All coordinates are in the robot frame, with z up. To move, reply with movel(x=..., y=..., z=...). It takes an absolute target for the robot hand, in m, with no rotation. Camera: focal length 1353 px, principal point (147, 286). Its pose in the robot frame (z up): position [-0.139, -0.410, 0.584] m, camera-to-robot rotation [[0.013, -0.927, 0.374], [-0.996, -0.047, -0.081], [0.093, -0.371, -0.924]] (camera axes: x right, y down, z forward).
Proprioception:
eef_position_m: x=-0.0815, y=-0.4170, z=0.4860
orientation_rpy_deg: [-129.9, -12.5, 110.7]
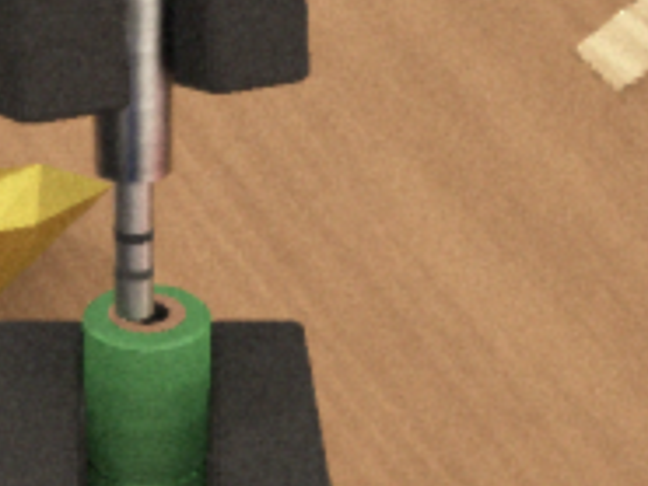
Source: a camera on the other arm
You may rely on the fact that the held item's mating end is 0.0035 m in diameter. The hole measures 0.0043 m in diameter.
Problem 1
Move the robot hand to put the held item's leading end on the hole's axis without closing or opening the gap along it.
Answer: movel(x=-0.0808, y=-0.4182, z=0.4855)
